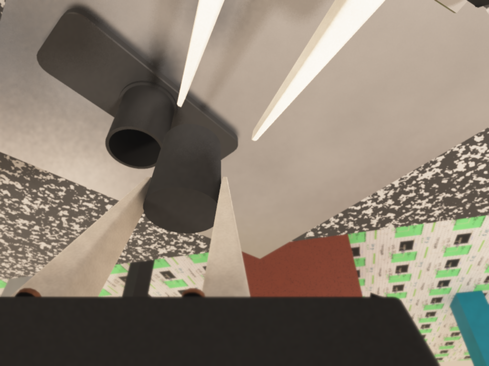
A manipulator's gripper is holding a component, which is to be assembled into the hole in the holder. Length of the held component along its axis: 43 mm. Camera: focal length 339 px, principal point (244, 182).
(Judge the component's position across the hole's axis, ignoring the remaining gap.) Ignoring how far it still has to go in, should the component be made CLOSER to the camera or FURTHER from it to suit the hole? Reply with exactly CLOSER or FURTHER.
FURTHER

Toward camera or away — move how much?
39.8 mm away from the camera.

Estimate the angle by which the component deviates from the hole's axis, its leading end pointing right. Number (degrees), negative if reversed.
+0.1

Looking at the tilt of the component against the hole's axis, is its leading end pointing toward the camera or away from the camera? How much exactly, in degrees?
0.0°

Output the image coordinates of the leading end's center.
(192, 146)

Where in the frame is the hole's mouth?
(135, 149)

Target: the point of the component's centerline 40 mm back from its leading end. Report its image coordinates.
(183, 206)

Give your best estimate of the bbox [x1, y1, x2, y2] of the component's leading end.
[163, 123, 220, 165]

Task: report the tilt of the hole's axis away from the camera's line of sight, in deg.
45.9°

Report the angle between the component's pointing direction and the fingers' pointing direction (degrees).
25.6°

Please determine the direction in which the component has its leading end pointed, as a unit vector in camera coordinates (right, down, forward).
[0.00, -0.75, 0.66]

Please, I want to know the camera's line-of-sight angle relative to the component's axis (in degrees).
43.3°

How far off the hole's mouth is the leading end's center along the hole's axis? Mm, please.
26.8 mm

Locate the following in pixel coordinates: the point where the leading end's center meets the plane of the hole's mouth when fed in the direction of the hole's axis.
(197, 114)

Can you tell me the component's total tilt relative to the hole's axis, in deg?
0.1°
